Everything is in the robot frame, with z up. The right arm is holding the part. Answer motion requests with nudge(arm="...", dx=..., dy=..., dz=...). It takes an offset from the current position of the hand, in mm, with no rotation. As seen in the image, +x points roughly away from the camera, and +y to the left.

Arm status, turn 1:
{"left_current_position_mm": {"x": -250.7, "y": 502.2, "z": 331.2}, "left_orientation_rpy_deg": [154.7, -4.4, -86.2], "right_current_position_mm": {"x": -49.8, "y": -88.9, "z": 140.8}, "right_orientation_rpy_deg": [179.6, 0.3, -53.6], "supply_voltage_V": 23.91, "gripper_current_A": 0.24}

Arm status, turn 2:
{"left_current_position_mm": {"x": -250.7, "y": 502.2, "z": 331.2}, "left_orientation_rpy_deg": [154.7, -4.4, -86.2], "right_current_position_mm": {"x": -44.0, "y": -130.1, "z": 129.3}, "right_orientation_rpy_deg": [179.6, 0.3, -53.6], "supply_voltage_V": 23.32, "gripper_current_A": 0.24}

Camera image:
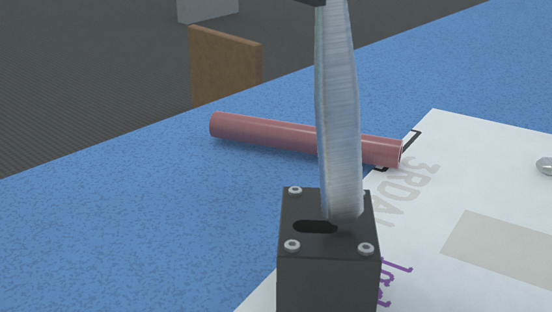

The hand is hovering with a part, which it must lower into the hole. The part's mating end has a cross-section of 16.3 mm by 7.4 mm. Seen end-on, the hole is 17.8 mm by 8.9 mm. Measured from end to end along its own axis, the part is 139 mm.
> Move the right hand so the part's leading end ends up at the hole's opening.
nudge(arm="right", dx=0.5, dy=10.7, dz=-3.1)
